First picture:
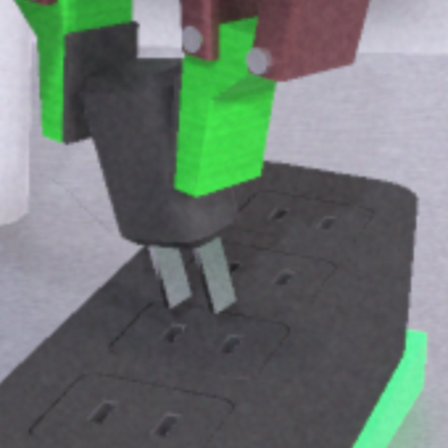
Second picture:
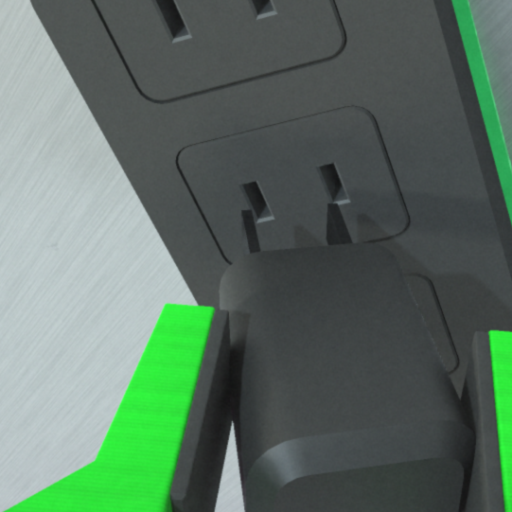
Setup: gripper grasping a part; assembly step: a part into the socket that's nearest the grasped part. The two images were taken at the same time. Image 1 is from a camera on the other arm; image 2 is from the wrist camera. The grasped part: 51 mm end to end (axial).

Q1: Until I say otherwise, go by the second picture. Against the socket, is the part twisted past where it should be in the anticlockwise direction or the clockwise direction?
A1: clockwise
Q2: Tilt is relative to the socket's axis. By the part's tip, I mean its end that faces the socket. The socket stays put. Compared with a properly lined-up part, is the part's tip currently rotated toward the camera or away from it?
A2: The tip is rotated 7.3° away from the camera.
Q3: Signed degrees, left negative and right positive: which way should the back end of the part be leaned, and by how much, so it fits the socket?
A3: -13.9°
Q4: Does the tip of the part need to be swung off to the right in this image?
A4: Yes.
